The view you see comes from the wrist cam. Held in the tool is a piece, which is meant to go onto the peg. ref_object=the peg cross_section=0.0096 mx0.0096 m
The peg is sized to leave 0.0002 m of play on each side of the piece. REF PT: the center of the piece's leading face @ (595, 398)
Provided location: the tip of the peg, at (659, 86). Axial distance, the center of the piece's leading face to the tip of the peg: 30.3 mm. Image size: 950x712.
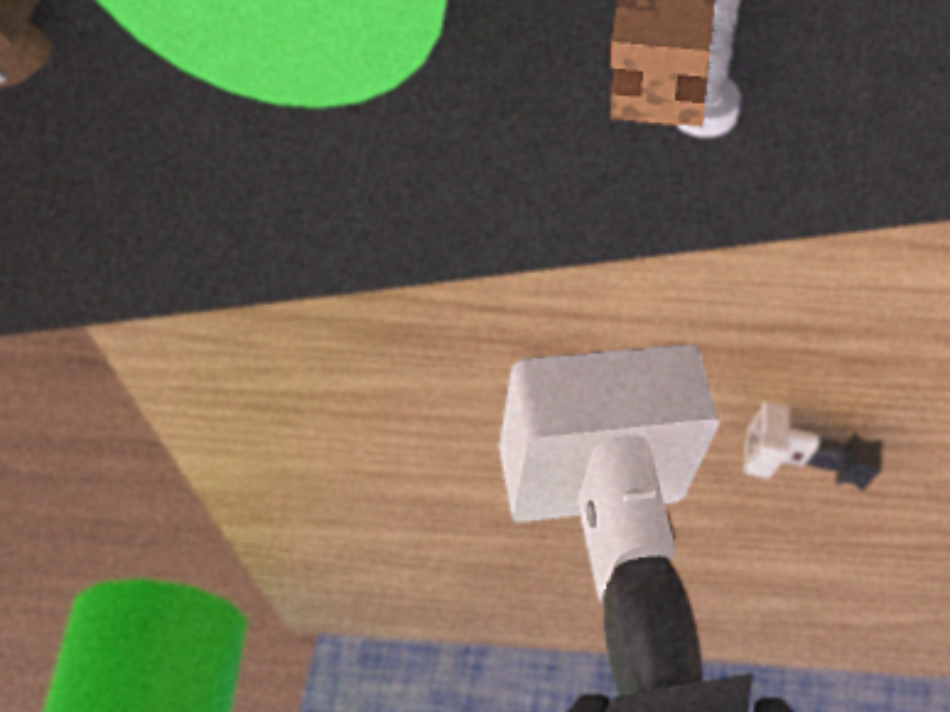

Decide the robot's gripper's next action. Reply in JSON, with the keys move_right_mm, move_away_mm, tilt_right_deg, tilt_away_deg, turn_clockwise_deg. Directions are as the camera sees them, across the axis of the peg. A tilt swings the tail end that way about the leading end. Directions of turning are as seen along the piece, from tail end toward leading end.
{"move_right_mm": 2.3, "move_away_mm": -12.2, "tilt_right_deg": -18, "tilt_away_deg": -5, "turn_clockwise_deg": -8}

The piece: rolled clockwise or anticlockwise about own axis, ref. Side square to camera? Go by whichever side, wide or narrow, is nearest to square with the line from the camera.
Clockwise

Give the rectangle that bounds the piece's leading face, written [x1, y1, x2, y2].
[497, 341, 701, 450]

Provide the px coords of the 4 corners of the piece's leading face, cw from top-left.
(512, 357), (701, 341), (664, 432), (497, 450)

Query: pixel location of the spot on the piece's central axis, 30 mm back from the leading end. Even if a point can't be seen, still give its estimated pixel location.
(664, 700)

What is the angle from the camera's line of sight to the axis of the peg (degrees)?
41°

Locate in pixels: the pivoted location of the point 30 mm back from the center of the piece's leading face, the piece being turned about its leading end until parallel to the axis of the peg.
(554, 696)

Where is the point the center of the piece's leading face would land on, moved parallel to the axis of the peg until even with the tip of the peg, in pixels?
(625, 170)

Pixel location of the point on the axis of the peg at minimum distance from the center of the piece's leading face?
(630, 323)
